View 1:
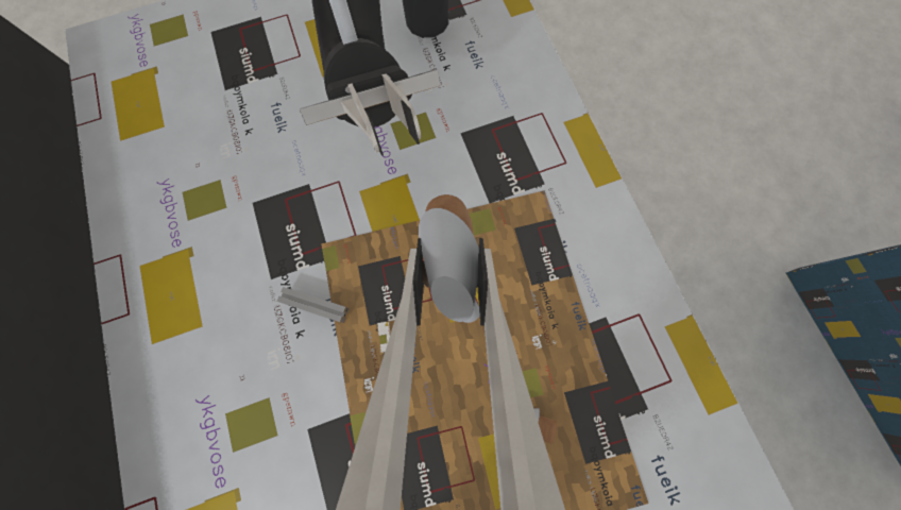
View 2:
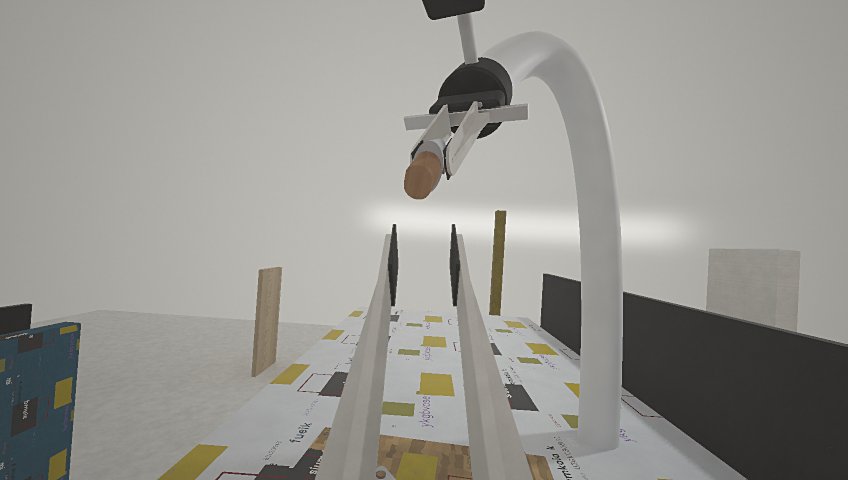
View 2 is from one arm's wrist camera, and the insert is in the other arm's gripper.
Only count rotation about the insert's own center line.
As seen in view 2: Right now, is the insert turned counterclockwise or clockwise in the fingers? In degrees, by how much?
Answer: 21° clockwise
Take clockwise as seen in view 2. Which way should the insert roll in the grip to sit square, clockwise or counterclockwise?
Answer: counterclockwise
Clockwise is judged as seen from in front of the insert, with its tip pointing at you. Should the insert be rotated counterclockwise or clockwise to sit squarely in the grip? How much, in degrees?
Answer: 21° counterclockwise
